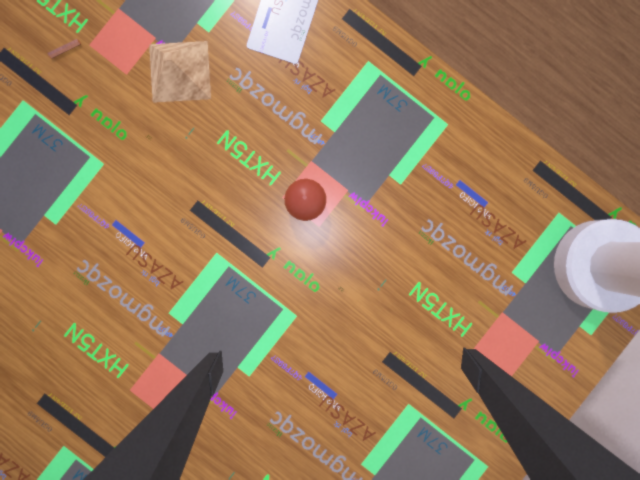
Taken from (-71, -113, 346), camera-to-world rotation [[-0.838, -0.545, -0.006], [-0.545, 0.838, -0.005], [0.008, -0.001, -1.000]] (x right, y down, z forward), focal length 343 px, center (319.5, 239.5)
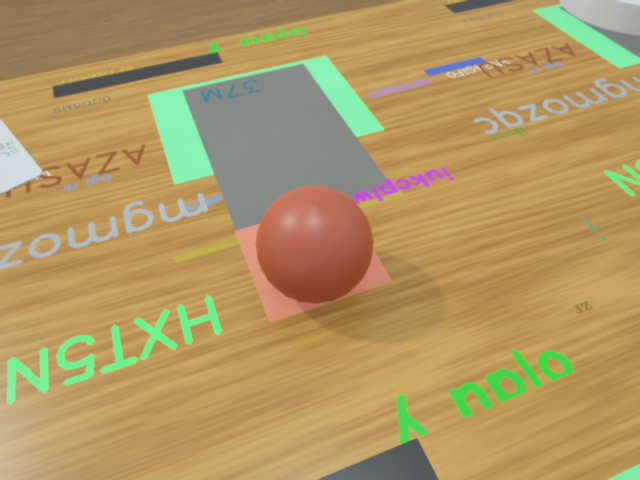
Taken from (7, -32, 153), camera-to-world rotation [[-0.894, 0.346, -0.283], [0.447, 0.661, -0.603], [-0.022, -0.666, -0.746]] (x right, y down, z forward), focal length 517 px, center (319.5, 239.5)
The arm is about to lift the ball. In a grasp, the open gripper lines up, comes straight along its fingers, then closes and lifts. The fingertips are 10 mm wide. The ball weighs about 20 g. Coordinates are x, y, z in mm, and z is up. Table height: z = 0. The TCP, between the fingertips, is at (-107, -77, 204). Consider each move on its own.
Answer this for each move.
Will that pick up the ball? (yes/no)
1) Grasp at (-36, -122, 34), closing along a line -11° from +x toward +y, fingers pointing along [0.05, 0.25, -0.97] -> no
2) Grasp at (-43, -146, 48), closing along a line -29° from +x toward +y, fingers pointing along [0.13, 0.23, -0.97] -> no
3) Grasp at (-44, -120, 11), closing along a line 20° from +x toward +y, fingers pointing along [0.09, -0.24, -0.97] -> no
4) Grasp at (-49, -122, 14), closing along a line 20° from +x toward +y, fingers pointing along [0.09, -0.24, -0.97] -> no
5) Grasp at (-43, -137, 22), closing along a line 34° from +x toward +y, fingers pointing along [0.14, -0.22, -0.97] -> yes
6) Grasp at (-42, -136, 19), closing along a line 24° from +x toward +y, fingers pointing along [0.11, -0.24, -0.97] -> yes
